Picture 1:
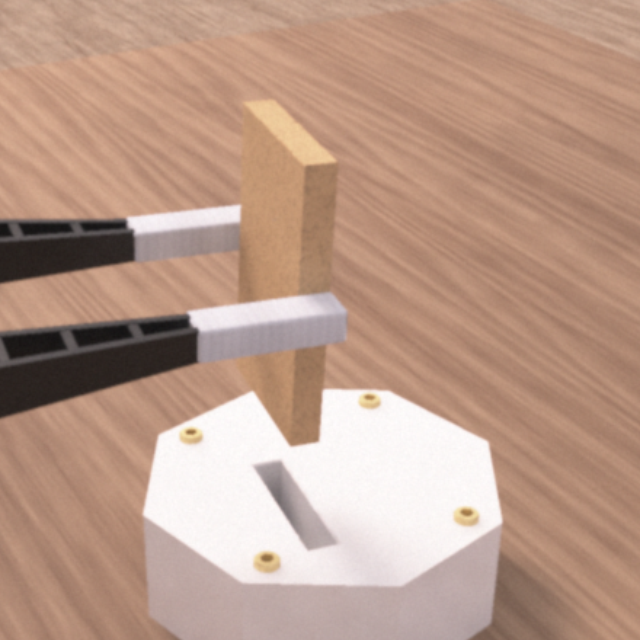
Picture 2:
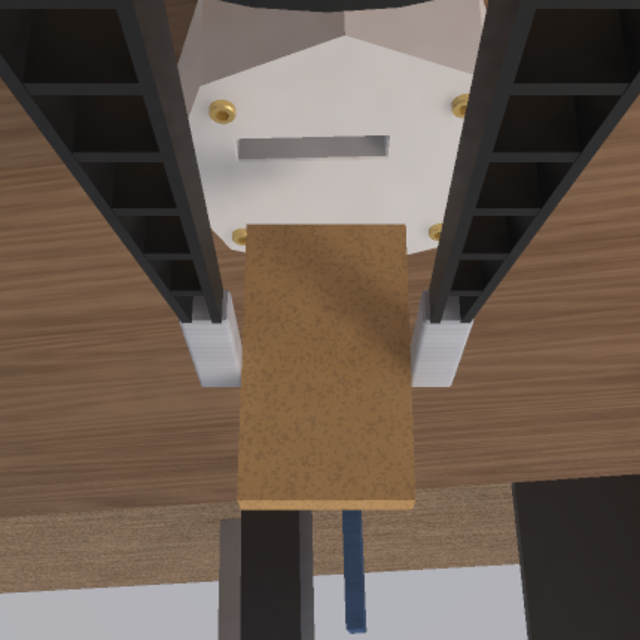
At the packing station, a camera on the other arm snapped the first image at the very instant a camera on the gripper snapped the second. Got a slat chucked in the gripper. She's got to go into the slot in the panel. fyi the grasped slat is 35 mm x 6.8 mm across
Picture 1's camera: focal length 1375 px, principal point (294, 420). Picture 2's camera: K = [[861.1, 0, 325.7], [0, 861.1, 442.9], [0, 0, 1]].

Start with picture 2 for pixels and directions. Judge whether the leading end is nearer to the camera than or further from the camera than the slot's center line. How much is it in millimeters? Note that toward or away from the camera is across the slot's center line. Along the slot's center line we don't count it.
Nearer, 3.4 mm

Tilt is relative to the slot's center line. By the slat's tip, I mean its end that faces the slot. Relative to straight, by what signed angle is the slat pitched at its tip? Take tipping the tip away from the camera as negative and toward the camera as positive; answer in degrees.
+2°

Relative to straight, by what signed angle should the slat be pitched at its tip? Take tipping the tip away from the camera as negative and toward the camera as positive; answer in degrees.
-2°

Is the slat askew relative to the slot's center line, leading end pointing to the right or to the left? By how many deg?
Right, 1 degree

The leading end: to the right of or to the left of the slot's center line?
Right

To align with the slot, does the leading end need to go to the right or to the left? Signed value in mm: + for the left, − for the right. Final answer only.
2.8
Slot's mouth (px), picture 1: (294, 502)
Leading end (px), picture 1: (276, 403)
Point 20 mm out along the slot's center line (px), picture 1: (295, 428)
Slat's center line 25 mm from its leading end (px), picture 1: (280, 303)
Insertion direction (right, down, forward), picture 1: [-0.01, 0.85, 0.53]
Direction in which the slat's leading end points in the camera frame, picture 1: [-0.05, 0.84, 0.54]
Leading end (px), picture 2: (326, 232)
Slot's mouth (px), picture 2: (311, 149)
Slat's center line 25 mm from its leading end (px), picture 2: (326, 332)
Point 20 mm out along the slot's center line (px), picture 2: (313, 219)
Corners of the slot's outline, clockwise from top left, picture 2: (235, 140), (387, 136), (385, 157), (238, 161)
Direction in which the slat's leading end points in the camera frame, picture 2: [0.00, -0.94, 0.33]
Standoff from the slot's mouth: 25.7 mm
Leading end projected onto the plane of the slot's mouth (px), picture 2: (323, 139)
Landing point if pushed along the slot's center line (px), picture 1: (275, 498)

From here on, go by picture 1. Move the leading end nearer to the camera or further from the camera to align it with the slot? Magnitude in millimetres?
Nearer, 1.3 mm

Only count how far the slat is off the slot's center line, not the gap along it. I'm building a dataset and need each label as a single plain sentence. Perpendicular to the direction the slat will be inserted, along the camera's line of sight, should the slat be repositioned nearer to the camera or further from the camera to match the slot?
It should be repositioned nearer to the camera.
